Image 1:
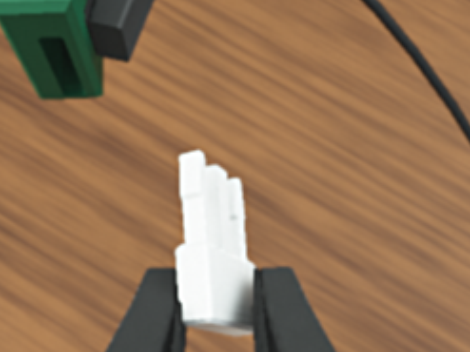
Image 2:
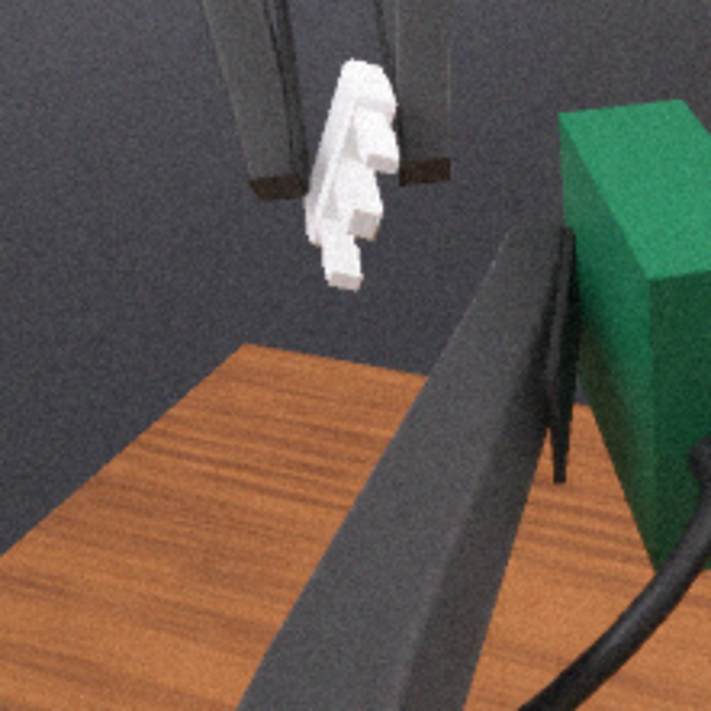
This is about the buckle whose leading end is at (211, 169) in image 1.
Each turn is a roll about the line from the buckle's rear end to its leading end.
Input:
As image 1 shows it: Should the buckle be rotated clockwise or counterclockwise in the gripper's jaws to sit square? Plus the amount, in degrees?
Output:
clockwise, 24°

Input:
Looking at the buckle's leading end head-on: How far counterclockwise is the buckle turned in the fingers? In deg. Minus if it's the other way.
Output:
-24

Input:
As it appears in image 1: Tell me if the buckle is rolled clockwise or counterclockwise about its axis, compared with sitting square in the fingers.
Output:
counterclockwise

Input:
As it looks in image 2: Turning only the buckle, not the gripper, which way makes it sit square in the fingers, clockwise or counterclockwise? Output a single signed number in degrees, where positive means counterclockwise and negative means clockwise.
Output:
24
